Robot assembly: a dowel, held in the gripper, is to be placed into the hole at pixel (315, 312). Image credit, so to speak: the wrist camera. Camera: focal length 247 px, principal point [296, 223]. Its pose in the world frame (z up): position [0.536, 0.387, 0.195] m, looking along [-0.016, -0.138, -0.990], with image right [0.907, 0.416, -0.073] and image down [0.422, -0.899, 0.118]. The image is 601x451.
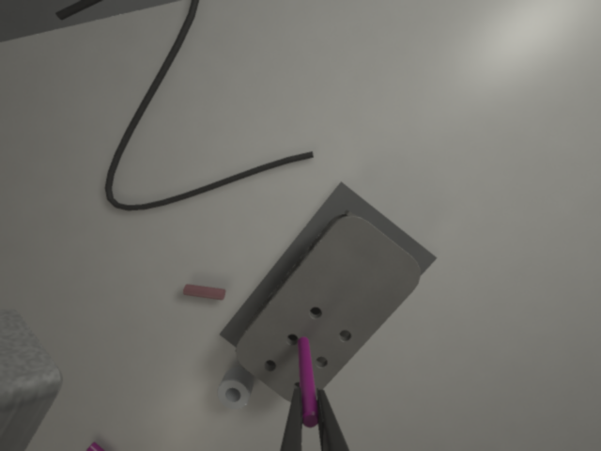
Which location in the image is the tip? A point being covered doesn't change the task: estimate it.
[303, 341]
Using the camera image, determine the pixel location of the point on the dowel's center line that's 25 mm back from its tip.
[305, 364]
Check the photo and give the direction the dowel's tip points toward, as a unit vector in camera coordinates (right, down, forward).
[-0.02, -0.09, 1.00]
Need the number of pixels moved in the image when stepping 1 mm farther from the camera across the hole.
1.4
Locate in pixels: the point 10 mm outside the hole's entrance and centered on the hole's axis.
[315, 320]
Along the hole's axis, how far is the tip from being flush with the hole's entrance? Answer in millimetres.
1.6 mm
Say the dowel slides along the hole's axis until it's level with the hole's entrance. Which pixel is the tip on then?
[303, 340]
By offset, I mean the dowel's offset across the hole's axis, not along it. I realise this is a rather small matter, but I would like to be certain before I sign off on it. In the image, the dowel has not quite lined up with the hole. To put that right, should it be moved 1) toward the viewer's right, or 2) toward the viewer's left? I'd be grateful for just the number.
1
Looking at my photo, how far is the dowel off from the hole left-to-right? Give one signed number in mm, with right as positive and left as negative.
-7.8 mm
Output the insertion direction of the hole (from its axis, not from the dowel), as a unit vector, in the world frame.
[0.00, 0.00, -1.00]
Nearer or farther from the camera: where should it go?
nearer
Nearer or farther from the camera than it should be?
farther
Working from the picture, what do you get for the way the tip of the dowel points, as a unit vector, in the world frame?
[-0.07, -0.07, -0.99]
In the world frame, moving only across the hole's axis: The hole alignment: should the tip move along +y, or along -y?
+y
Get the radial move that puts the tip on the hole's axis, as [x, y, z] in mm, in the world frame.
[-0.9, 22.2, 0.0]
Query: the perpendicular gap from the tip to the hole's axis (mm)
22.2
